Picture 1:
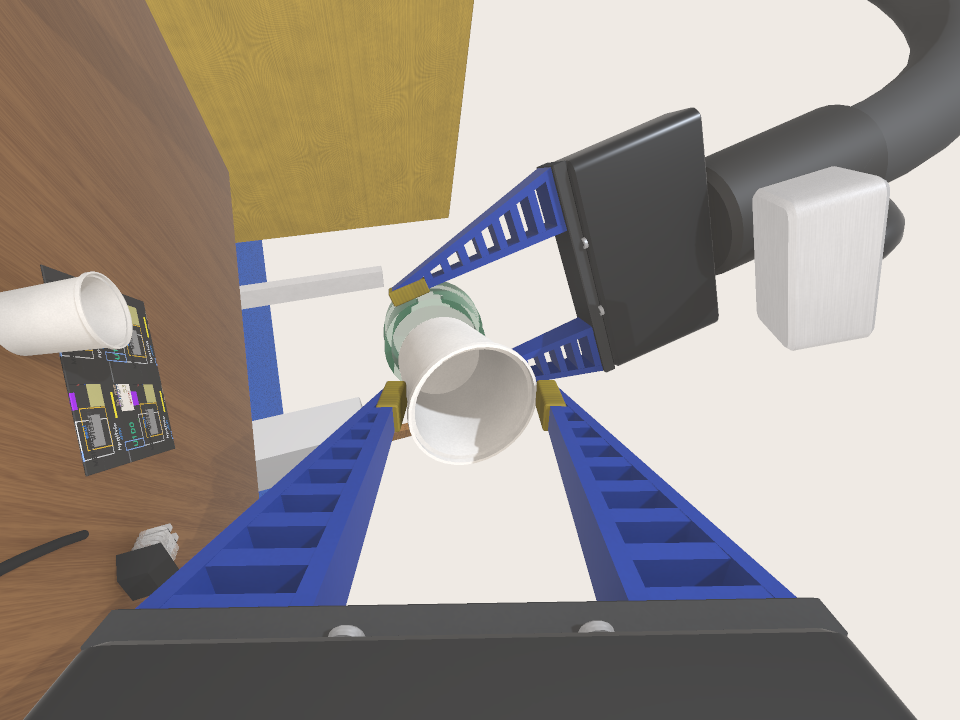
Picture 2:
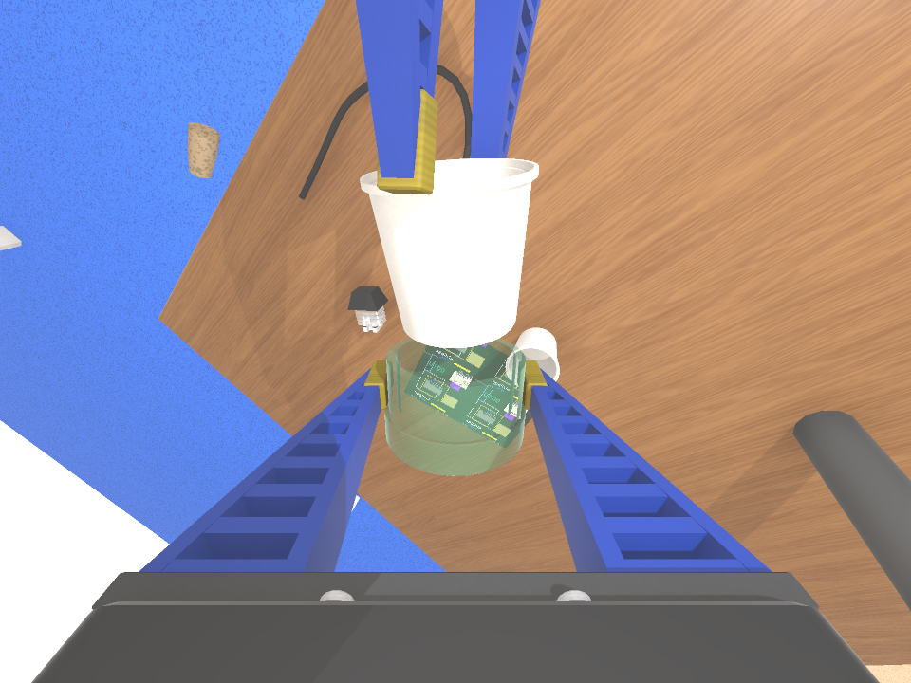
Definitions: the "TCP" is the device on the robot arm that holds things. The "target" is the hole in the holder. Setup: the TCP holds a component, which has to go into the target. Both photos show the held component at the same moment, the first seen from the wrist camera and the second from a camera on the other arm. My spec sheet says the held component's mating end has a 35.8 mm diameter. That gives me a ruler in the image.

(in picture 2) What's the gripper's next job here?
Swing the component's rear end 4.7 deg right and 10.8 deg farther from the camera, pivoting on its leading end. Then guide it straight in.
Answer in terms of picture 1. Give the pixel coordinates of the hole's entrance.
(436, 348)
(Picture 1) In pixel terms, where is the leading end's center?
(440, 357)
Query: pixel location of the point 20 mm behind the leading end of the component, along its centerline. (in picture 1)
(455, 378)
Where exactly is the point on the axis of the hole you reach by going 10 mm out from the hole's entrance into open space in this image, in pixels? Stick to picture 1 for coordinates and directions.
(437, 356)
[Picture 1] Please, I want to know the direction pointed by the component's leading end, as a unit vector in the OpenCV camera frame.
[-0.36, -0.39, 0.85]
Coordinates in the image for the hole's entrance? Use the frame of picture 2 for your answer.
(456, 354)
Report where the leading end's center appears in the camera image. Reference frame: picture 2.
(458, 317)
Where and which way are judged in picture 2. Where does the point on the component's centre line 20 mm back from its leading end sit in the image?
(454, 256)
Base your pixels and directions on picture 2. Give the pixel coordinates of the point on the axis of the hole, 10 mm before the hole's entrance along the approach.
(456, 326)
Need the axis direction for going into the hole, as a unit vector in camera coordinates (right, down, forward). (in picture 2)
[-0.02, 0.93, 0.36]
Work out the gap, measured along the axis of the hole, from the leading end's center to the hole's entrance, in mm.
13.4
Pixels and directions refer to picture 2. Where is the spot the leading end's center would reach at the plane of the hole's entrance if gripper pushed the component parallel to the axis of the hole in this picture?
(458, 356)
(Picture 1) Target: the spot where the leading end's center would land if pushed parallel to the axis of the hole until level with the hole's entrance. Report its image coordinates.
(438, 345)
